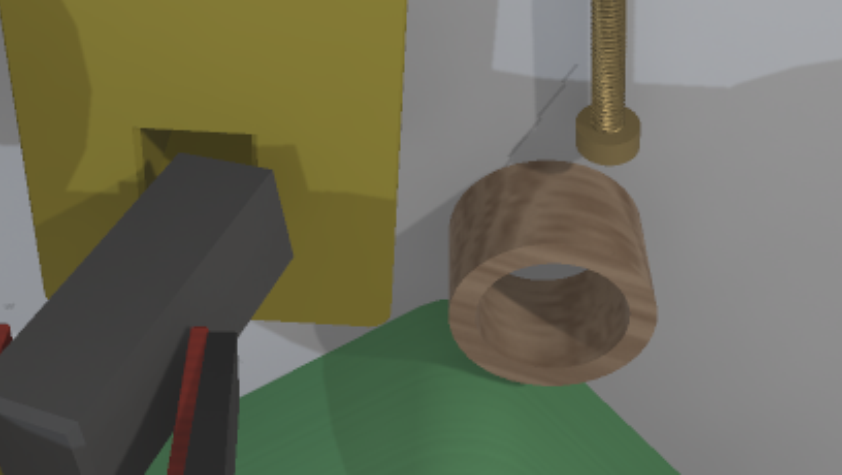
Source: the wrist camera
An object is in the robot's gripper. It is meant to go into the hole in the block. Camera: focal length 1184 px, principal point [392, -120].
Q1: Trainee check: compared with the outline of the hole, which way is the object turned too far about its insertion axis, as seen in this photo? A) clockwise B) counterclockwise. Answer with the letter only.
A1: B

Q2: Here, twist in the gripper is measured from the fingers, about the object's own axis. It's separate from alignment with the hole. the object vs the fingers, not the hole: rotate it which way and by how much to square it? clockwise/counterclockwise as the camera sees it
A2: clockwise, 12°

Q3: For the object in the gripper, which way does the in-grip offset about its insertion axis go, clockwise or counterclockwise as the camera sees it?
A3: counterclockwise
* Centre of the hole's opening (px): [197, 177]
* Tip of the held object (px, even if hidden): [240, 199]
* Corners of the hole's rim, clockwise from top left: [138, 132], [250, 138], [253, 220], [146, 213]
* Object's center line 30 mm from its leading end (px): [86, 396]
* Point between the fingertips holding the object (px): [105, 356]
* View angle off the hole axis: 45°
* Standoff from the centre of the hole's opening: 0.26 cm
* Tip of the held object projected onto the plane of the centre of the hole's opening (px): [243, 183]
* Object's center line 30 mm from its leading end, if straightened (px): [193, 423]
